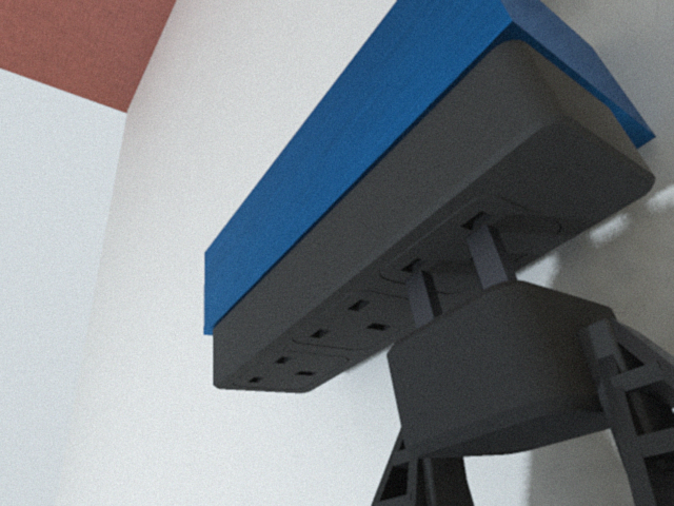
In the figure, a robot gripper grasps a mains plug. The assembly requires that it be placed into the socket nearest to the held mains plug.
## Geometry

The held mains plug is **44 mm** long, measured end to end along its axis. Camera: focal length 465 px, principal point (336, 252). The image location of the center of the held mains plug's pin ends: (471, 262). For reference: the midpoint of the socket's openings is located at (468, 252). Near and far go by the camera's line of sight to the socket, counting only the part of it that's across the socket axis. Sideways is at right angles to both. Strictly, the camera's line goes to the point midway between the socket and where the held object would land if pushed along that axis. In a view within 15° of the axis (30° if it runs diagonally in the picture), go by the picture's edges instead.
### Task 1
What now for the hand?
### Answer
It's lined up and straight, so push it straight in.

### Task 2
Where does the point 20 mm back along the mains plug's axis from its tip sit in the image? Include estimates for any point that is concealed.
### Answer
(495, 332)

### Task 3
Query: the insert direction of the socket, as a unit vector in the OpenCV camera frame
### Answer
[-0.14, -0.84, 0.53]

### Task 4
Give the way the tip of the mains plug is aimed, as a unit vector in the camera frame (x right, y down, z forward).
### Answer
[-0.14, -0.84, 0.53]

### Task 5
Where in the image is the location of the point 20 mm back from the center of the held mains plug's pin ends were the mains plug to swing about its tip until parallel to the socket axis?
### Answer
(496, 332)

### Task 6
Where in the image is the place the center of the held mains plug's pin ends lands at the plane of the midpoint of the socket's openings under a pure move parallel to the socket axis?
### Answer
(468, 252)
